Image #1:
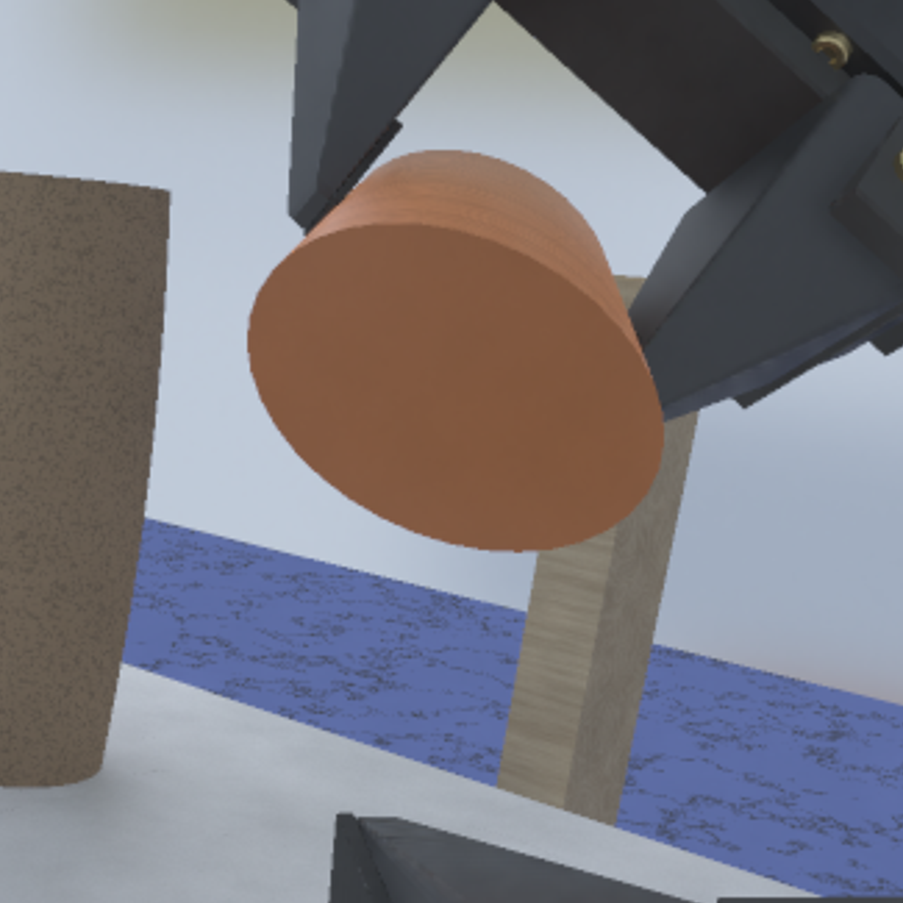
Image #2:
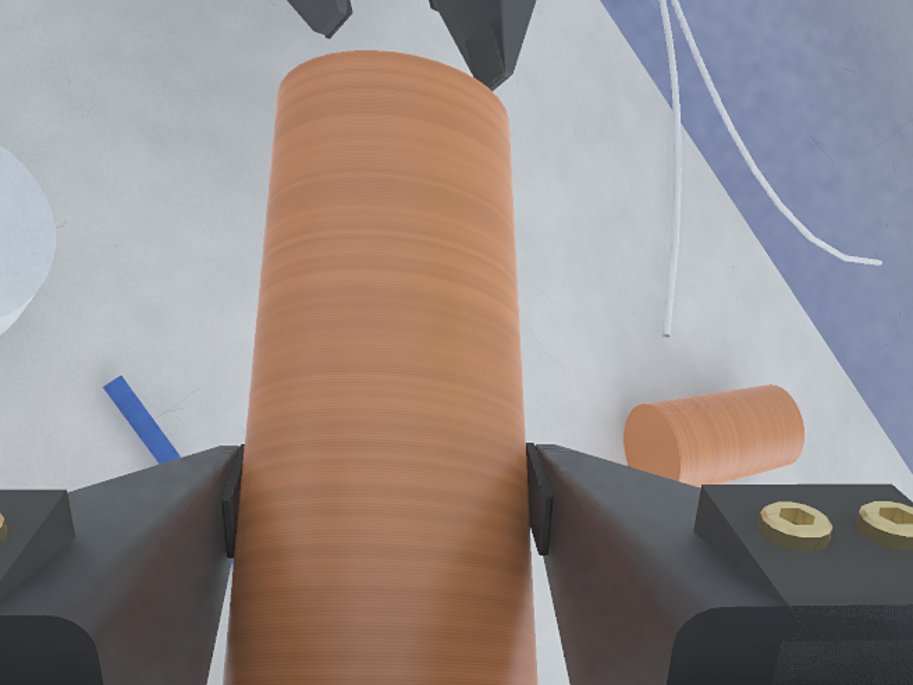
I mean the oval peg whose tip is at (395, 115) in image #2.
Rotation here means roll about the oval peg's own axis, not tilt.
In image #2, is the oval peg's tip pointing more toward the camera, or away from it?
Away
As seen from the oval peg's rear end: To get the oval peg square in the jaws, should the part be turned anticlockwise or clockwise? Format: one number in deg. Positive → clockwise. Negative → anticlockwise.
-14
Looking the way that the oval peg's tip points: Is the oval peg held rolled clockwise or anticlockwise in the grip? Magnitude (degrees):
Clockwise, 14 deg
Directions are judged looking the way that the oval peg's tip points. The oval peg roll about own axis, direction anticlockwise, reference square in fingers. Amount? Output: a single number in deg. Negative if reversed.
-14
